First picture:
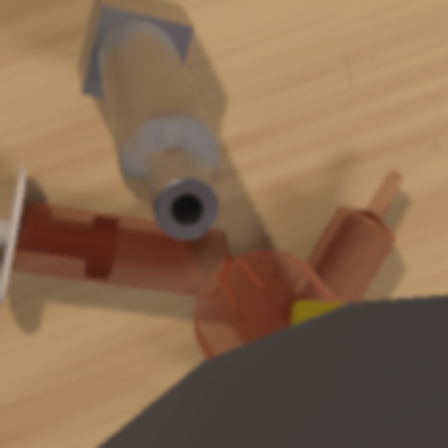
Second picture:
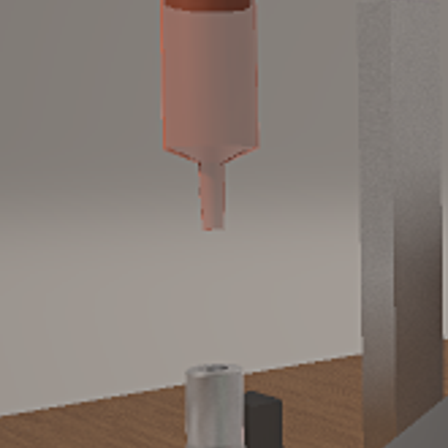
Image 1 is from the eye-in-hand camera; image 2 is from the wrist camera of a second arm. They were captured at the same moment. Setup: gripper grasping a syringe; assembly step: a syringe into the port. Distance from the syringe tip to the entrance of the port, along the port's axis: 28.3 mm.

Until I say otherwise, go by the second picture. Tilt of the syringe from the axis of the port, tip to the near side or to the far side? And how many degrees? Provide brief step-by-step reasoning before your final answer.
If it were straight, the syringe would be seen about 85° from end-on
It's seen about 91° from end-on
Its tail end leans 91 - 85 = 6° to the far side, so its tip points to the near side
=> near side, 6 degrees

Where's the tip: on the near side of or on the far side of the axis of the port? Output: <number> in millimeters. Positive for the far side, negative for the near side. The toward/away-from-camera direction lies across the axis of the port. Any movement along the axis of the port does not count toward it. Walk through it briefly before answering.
The second picture: tip at (213, 229), port at (214, 368)
The first picture: tip at (231, 271), port at (187, 209)
Let g be the gap along the axis, d the offset away from the second picture's camera, and s the offset to the right in the second picture
s ≈ 0.5 mm
In the second picture it looks 28.5 mm out along the axis: 0.98 g + 0.2 d = 28.5
In the first picture it looks 3.5 mm across the axis (right is positive): 0.98 d - 0.22 s = 3.5
Solving: g = 28.3 mm, d = 3.7 mm
=> 3.7
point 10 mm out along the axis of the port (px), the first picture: (193, 229)
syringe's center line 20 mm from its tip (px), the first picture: (266, 323)
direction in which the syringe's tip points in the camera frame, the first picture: [-0.31, -0.27, 0.91]
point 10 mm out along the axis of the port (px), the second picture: (213, 320)
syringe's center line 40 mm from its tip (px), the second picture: (209, 38)
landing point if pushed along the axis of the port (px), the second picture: (216, 364)
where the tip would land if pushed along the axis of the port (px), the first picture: (208, 209)
